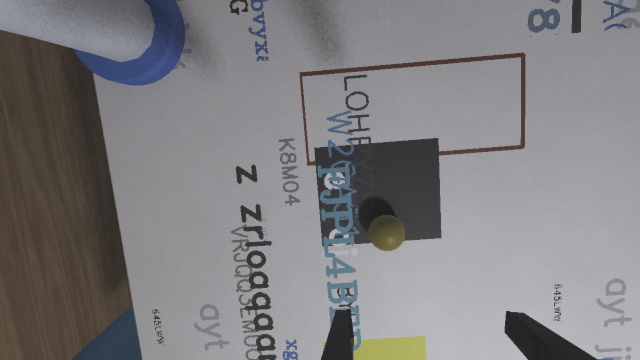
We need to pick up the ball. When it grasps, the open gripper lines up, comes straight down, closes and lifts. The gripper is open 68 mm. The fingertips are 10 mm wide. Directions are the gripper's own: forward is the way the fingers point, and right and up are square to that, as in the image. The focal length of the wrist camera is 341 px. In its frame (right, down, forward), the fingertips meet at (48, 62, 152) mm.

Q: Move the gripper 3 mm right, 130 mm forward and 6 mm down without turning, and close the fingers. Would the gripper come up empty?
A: Yes
